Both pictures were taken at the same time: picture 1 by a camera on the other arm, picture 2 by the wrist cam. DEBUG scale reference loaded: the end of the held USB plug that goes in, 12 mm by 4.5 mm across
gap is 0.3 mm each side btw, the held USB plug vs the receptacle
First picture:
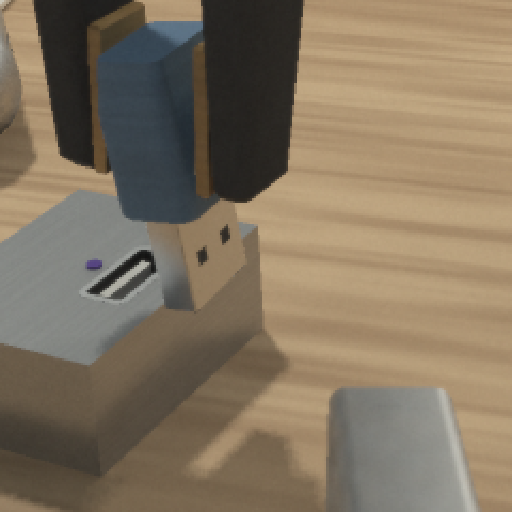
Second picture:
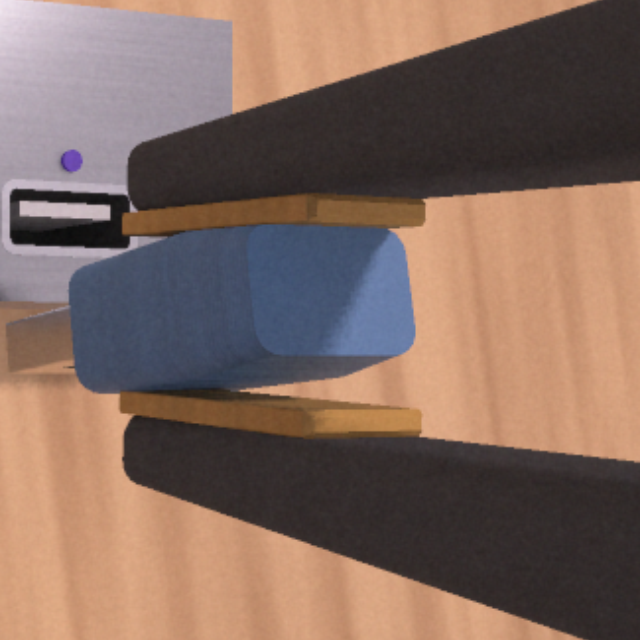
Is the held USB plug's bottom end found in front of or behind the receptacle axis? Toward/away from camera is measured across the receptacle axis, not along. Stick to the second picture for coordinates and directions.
In front
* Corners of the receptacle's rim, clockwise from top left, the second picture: (9, 188), (129, 194), (129, 249), (9, 244)
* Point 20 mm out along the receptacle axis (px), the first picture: (116, 122)
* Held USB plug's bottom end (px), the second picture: (66, 348)
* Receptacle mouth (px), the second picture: (70, 219)
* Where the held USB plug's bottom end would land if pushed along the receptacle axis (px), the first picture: (207, 299)

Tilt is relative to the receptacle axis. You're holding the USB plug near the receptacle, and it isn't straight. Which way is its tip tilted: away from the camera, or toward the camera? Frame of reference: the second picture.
away
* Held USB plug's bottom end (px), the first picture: (207, 286)

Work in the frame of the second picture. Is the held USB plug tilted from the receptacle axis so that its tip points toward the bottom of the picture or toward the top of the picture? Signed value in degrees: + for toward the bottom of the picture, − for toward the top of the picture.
7
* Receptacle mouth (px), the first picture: (131, 274)
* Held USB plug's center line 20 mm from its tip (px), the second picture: (216, 315)
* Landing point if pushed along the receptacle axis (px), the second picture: (55, 348)

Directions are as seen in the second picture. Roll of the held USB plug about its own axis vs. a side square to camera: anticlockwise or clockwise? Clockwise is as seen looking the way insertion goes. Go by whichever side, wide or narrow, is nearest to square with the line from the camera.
Clockwise
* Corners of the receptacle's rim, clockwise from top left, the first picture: (84, 292), (141, 248), (176, 256), (120, 301)
